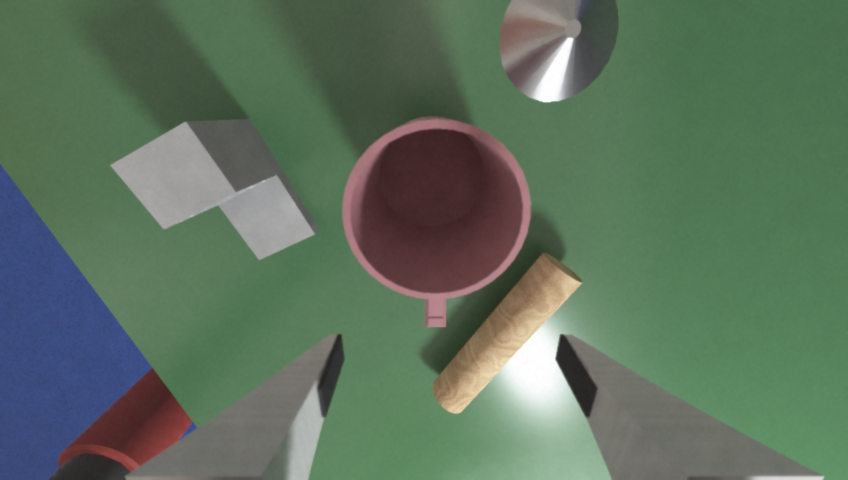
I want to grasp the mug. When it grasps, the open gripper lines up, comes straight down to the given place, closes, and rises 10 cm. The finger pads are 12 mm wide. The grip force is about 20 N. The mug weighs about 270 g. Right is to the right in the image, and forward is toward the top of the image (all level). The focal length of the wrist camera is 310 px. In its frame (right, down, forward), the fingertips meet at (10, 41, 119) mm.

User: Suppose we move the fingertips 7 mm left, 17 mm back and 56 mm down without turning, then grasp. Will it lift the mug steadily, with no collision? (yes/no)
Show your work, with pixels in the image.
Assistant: Open fingertips: (358, 301) and (501, 301)
Their height above the table: 87 mm
Way in: clear.
The fingers overlap it by 5 mm from their tips.
Width at the pads: 11 mm
Once gripped, the pads press on it head-on.
Weight: about 270 g
Center of mass: (433, 199), 50 mm horizontally from the middle of where it's gripped
The pads can hold that.
Answer: yes

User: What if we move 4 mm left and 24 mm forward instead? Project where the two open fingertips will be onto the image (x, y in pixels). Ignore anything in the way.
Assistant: (325, 291) and (557, 291)

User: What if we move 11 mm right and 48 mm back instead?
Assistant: (379, 432) and (565, 432)
